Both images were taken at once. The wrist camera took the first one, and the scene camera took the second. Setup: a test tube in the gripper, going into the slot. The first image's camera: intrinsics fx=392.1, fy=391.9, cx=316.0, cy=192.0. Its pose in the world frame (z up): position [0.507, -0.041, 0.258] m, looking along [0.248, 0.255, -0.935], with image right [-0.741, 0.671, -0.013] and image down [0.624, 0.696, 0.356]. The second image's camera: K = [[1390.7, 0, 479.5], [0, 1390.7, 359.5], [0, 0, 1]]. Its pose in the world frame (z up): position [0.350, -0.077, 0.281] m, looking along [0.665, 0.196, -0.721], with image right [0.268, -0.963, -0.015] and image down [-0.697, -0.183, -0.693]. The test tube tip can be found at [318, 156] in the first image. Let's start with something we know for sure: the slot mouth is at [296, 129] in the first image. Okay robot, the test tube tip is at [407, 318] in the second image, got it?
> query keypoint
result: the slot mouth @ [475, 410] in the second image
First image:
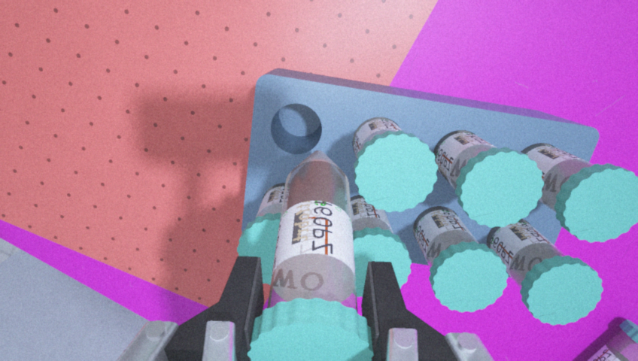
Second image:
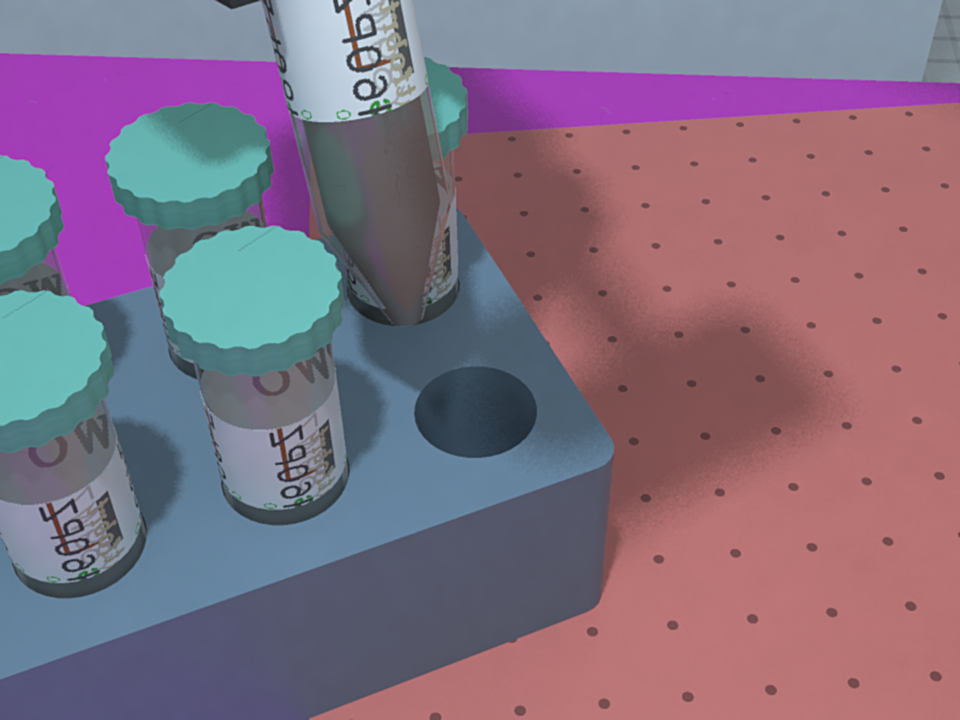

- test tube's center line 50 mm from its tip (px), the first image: [315, 231]
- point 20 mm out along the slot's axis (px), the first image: [293, 138]
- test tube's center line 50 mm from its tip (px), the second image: [356, 86]
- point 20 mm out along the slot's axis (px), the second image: [473, 346]
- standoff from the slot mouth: 29.4 mm
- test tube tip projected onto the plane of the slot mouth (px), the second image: [414, 414]
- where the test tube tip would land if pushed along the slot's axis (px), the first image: [318, 141]

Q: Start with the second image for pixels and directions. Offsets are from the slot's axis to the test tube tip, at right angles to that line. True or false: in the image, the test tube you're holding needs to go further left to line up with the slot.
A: False

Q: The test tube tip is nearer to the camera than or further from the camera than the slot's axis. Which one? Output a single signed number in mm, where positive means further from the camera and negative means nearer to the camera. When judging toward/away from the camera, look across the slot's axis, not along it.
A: -0.2

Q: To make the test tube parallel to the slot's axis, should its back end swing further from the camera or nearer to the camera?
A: nearer

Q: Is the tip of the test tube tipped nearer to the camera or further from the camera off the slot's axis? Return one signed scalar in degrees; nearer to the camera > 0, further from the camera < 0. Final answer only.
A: 15

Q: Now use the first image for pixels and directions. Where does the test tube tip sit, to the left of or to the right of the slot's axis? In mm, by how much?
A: right, 11.8 mm

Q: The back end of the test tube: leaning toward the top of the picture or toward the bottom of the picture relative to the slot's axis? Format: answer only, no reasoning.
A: down

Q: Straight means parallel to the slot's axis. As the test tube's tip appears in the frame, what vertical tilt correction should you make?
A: Tip tilted down
